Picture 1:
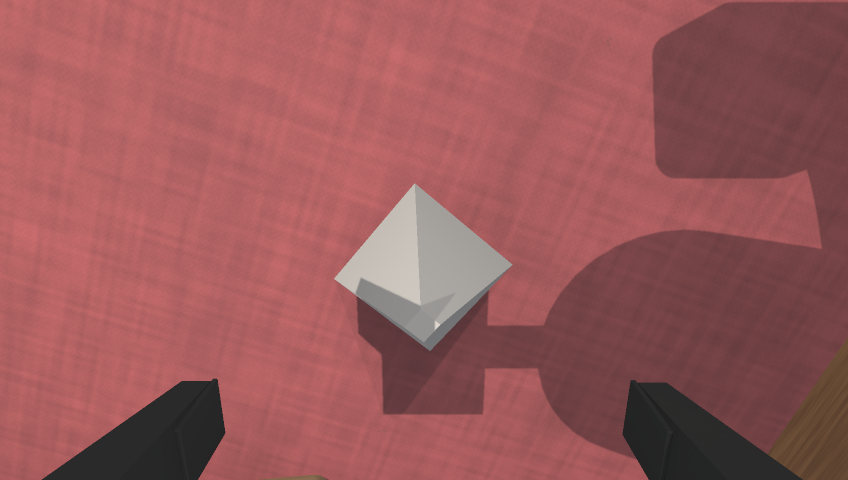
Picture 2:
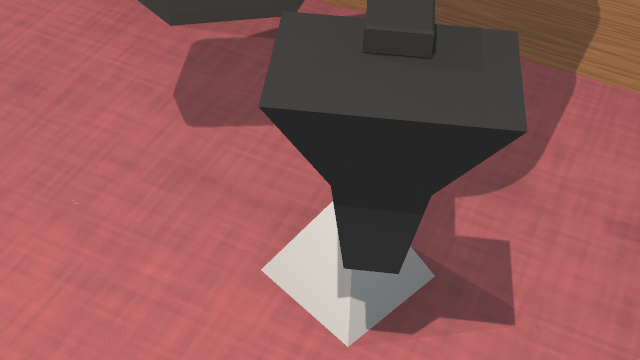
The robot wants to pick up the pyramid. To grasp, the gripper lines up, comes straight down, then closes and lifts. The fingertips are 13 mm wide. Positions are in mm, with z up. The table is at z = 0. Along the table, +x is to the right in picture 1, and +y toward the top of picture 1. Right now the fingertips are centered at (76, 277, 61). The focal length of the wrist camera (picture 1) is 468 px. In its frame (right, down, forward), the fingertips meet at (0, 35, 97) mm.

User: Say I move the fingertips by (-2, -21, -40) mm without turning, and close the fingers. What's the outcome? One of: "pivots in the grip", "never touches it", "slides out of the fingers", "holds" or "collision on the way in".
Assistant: never touches it

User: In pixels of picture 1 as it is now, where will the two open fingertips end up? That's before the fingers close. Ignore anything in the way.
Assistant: (278, 380) and (556, 381)

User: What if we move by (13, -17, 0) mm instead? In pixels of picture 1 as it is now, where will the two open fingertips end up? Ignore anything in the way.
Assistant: (290, 471) and (675, 472)

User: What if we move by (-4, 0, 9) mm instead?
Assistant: (181, 436) and (624, 437)

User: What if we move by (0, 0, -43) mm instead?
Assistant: (282, 314) and (566, 314)

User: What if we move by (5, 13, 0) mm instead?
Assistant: (236, 352) and (656, 353)

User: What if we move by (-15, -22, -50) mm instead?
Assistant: (246, 367) and (506, 368)

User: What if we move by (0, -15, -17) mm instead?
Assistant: (256, 414) and (591, 415)

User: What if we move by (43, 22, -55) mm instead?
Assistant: (427, 230) and (700, 231)
